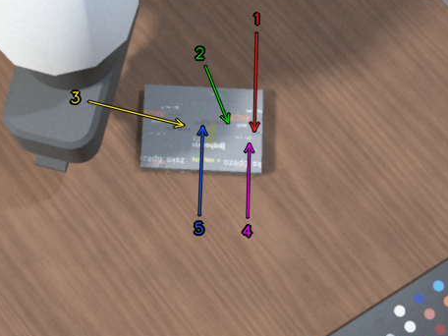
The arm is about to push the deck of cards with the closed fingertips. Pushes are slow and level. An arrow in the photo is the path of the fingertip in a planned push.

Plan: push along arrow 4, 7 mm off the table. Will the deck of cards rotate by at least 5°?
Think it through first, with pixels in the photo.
The push goes from [247, 217] to [249, 144].
In the photo, it goes mostly up.
The center of mass is at [201, 130].
The push's line passes right of the center of mass.
Pushing up, right of the center of mass, turns it counterclockwise.
Answer: Yes
